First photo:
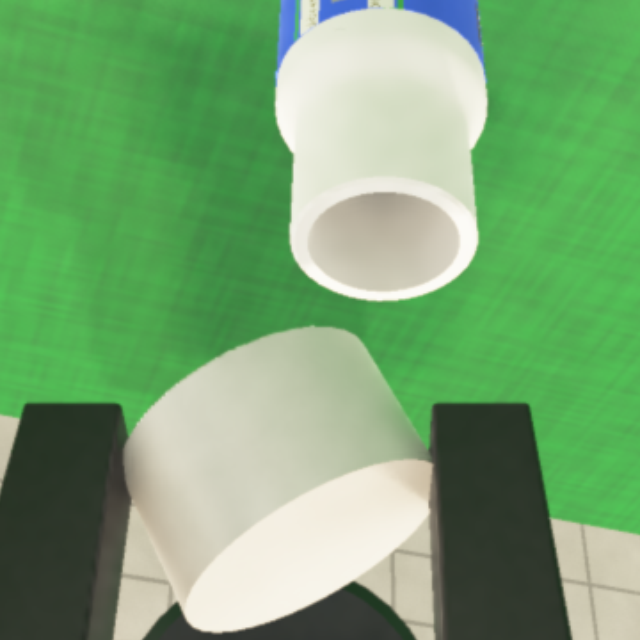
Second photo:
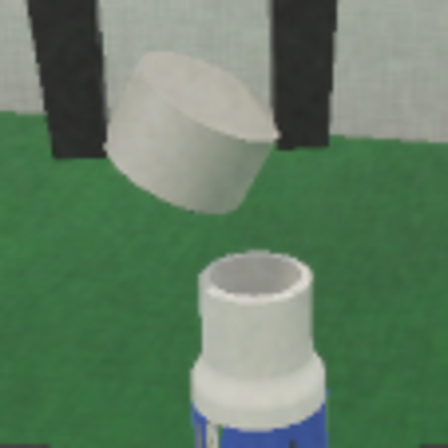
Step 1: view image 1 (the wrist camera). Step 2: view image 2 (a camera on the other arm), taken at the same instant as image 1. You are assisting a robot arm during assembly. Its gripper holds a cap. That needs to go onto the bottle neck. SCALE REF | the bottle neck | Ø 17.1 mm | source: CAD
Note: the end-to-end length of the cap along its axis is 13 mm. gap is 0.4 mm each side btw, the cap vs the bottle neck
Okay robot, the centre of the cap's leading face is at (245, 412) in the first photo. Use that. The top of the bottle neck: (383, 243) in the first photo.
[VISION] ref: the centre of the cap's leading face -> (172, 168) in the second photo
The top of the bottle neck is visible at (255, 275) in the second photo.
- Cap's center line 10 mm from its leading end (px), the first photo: (300, 515)
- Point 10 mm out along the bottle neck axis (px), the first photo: (385, 332)
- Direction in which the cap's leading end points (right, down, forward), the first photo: [-0.47, -0.70, 0.54]
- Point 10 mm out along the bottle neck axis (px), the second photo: (253, 214)
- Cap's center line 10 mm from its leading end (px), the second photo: (202, 112)
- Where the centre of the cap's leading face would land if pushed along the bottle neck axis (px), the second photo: (179, 279)
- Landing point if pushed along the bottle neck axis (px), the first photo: (257, 244)

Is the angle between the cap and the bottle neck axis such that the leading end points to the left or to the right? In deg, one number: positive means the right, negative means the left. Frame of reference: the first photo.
-28

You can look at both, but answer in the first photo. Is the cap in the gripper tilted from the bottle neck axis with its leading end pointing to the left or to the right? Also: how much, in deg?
28° left

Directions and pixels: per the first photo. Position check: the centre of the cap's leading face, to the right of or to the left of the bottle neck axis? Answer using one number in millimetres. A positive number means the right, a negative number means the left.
-11.6

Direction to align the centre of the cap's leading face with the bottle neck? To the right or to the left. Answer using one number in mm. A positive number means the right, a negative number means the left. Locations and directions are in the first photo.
11.6

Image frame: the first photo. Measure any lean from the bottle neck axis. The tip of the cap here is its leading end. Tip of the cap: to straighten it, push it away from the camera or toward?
Away

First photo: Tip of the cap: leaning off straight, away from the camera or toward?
Toward

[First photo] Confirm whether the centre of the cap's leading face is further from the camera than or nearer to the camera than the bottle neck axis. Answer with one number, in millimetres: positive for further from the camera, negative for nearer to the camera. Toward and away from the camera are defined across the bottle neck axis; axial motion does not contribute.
0.5
